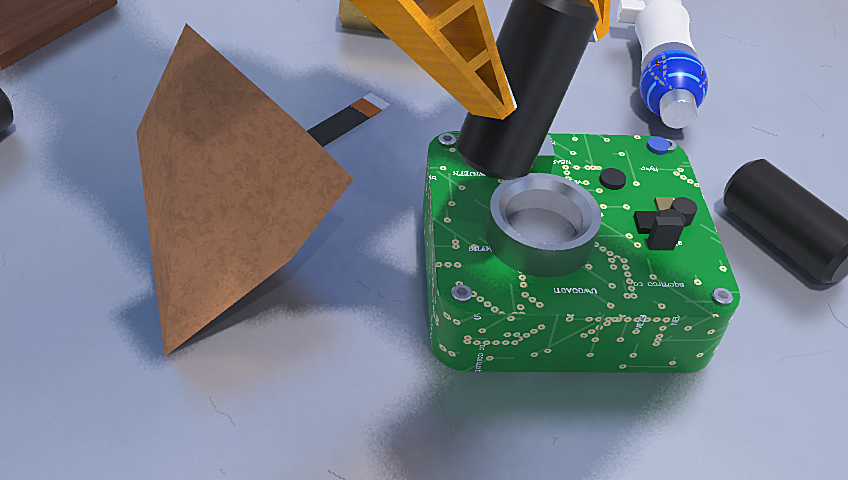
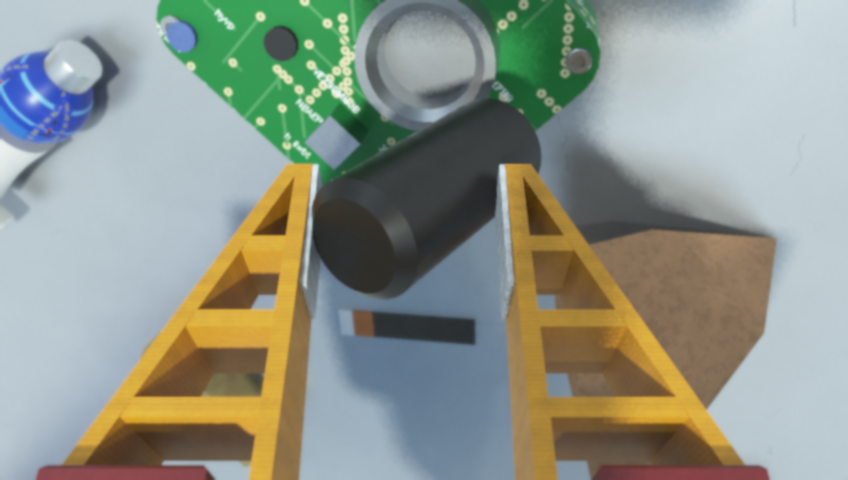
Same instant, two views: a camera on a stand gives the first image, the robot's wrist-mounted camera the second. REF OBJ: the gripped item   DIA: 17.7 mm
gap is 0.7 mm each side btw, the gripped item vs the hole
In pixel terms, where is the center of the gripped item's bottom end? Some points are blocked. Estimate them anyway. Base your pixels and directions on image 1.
[489, 164]
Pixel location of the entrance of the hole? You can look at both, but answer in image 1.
[545, 209]
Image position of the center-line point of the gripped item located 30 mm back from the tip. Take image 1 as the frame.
[543, 38]
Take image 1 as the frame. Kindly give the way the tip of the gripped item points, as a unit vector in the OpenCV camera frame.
[-0.34, 0.83, 0.45]
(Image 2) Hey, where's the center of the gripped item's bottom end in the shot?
[498, 145]
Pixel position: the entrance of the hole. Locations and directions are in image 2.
[423, 64]
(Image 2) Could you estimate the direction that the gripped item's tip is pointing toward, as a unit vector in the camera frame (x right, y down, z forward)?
[0.55, -0.42, 0.72]
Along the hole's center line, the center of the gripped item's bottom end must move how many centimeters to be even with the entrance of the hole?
1.94 cm
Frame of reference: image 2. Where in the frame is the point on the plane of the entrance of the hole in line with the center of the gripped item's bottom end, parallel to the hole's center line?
[508, 105]
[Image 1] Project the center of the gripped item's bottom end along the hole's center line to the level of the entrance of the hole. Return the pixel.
[479, 226]
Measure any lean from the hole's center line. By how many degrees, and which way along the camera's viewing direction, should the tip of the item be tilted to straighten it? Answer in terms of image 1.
19.7° away from the camera
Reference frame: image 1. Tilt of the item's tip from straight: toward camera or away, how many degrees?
Toward, 19.7°
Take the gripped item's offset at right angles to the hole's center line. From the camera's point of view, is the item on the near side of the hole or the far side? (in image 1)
The near side.
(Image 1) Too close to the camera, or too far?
Too close.
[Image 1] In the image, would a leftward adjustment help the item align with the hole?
No
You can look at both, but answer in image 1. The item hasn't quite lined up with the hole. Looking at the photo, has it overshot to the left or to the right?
It has overshot to the left.
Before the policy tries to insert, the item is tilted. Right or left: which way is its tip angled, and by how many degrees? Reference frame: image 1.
Left, 12.3 degrees
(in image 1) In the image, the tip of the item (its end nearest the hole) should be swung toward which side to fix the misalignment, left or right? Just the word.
right
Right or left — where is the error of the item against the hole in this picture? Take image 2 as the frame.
Right
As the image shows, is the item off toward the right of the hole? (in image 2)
Yes
